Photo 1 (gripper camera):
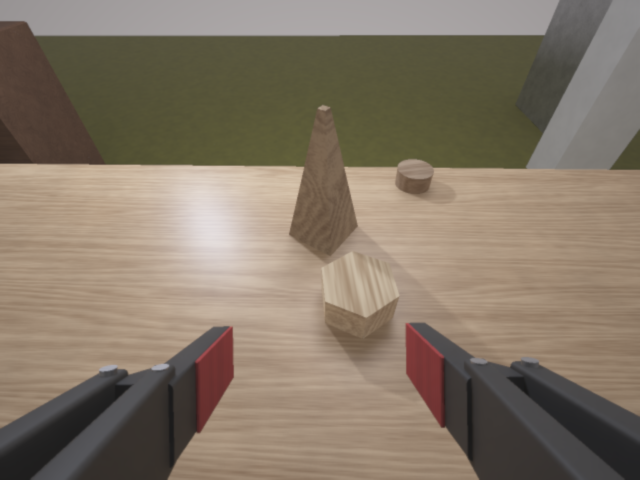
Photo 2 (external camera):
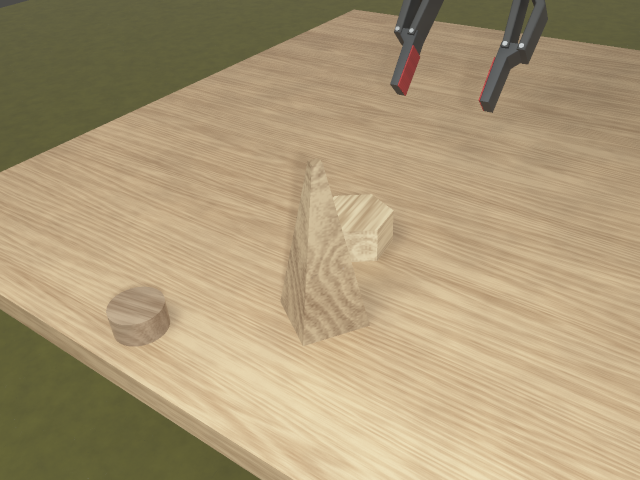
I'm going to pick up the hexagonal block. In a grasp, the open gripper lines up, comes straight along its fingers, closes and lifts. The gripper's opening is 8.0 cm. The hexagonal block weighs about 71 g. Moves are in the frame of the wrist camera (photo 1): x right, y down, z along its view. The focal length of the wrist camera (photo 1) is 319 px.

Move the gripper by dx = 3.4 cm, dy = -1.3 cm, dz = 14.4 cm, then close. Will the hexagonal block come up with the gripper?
Yes.

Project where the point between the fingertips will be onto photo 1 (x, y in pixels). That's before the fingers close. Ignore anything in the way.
(357, 282)

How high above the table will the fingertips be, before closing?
2.4 cm

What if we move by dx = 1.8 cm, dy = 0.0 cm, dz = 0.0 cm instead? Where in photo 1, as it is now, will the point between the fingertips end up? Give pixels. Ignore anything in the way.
(357, 350)

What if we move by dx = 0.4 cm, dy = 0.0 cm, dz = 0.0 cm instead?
(327, 350)

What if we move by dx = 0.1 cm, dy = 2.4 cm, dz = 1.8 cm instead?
(321, 384)

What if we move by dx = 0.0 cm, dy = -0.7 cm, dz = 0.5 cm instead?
(319, 331)

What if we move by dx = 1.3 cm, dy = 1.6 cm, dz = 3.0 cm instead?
(343, 359)
